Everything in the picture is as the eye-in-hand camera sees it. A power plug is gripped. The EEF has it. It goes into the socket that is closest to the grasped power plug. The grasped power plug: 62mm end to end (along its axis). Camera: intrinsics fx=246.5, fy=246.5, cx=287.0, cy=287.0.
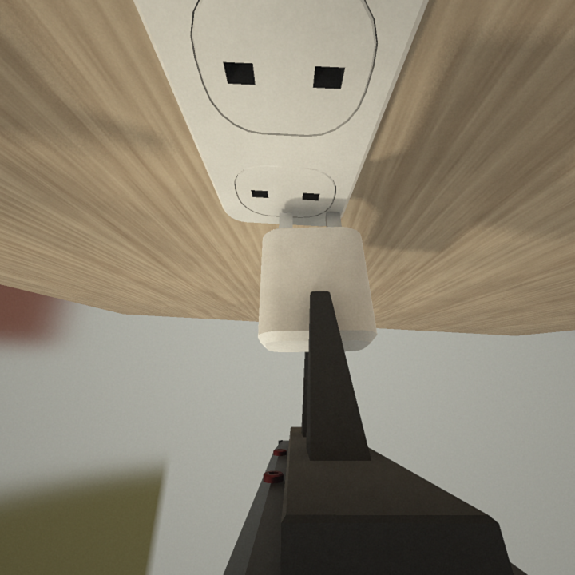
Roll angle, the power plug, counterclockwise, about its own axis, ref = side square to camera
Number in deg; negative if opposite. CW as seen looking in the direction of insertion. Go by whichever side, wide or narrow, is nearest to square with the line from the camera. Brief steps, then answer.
Across its tip, its midline runs from (279, 214) to (339, 213)
Square to the camera, that would run from (279, 216) to (339, 211)
So it's rolled about 6° clockwise
Answer: -6
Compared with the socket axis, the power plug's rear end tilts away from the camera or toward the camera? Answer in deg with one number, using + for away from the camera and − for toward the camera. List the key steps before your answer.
If it were straight, the power plug would be seen about 58° from end-on
It's seen about 48° from end-on
Its rear end leans 58 - 48 = 10° toward the camera, so its tip points away from the camera
Answer: -10
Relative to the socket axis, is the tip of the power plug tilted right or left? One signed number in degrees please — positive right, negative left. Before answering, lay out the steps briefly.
Tip at (309, 214)
30 mm back along its center line: (312, 269)
If it were straight, that would be at (306, 274)
The difference has a component of 4.6 px right
At about 2.32 px/mm, that's 4.6 / 2.32 = 2.0 mm
Its rear end leans asin(2.0 / 30) = 4° that way, so its tip points left
Answer: -4
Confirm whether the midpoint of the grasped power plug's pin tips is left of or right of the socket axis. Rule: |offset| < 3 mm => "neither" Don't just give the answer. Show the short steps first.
Tip at (309, 214), socket at (285, 195)
Gap along the axis ≈ 1.3 mm
Pushed straight in, it lands at (309, 211)
Its miss has a component of 24.8 px right
Scale that way ≈ 2.2 px/mm
Offset = 24.8 / 2.2 = 11.3 mm
Answer: right
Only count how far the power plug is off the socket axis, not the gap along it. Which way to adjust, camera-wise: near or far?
Near.
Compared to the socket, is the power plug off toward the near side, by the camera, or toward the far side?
Toward the far side, 11.5 mm.
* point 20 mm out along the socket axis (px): (282, 237)
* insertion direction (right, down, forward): [0.06, -0.96, 0.27]
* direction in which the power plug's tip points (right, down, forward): [0.00, -0.90, 0.43]
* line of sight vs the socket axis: 54°
